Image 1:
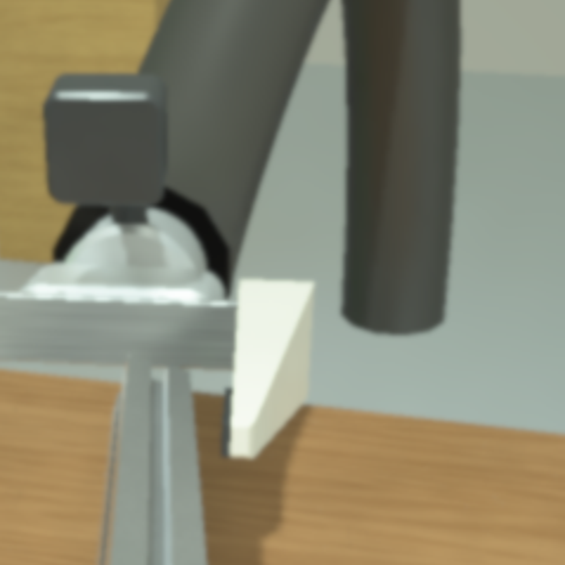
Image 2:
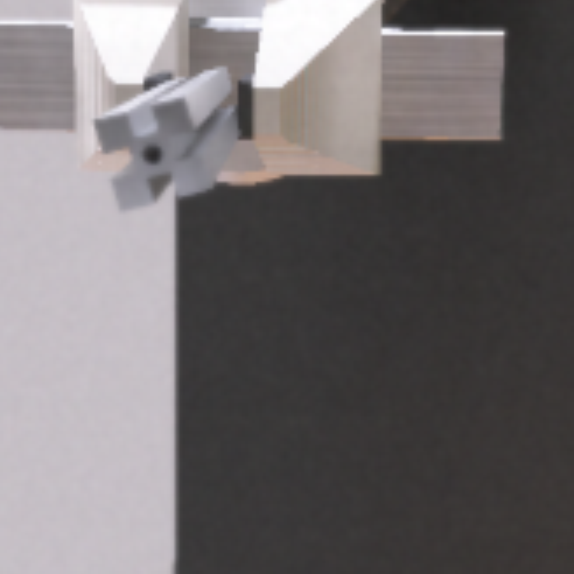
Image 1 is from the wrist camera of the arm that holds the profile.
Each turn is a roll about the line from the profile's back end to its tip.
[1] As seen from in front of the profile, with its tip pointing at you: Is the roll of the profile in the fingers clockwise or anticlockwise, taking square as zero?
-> anticlockwise
